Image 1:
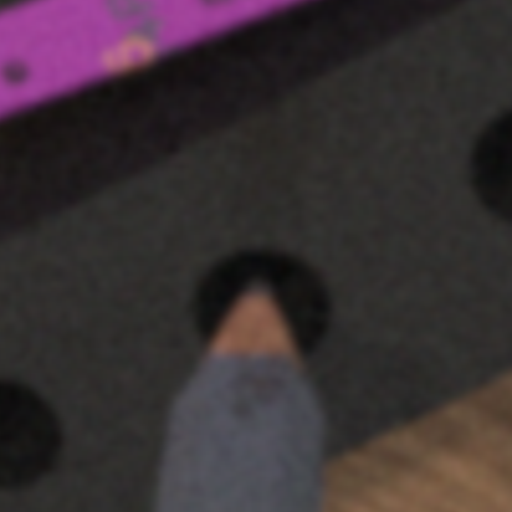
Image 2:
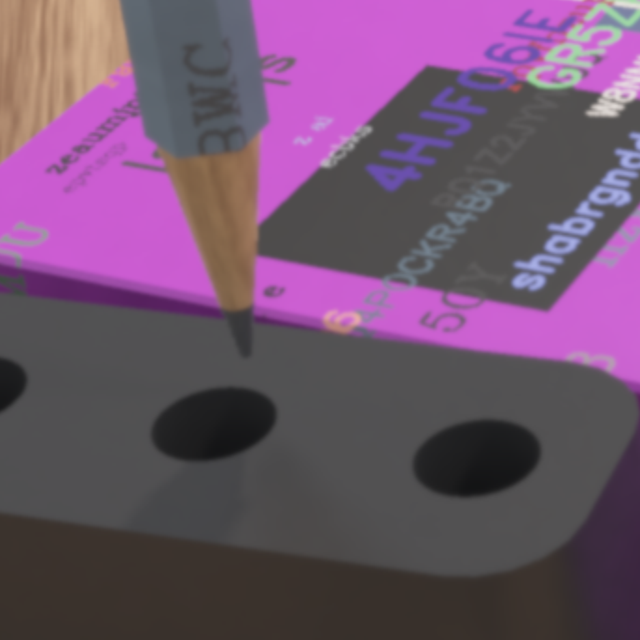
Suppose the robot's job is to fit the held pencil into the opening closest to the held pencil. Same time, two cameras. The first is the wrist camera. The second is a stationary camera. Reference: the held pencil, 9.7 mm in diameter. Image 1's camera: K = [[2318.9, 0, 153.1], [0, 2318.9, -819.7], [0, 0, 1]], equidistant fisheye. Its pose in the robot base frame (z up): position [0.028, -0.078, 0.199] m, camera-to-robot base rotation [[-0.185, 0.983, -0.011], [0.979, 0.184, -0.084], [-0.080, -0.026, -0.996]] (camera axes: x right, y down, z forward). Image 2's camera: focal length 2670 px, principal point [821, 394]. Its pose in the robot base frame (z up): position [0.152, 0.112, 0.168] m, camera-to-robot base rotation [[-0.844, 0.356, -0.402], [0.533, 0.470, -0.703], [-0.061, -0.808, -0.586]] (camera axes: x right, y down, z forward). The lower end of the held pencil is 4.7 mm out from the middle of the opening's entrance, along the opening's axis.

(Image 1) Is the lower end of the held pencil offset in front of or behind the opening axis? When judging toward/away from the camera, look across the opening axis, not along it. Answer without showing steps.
In front

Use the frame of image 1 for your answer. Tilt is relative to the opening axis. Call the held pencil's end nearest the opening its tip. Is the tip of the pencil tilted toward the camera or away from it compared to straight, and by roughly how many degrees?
Away from the camera, 2.9°

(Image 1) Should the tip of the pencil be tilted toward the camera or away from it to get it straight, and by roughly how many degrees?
Toward the camera, 2.9°
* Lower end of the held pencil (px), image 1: [258, 286]
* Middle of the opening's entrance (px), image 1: [261, 309]
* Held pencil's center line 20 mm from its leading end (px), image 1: [248, 403]
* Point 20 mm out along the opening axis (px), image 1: [250, 437]
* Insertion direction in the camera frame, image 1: [0.08, 0.03, 1.00]
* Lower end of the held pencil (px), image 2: [245, 354]
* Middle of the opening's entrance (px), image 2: [214, 423]
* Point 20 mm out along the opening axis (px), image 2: [164, 218]
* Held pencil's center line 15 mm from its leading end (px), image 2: [219, 196]
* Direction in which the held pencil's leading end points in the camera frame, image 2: [0.02, 0.83, 0.56]
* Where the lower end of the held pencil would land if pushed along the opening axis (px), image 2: [256, 400]
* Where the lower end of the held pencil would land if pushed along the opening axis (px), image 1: [261, 259]

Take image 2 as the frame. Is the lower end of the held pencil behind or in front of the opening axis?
Behind
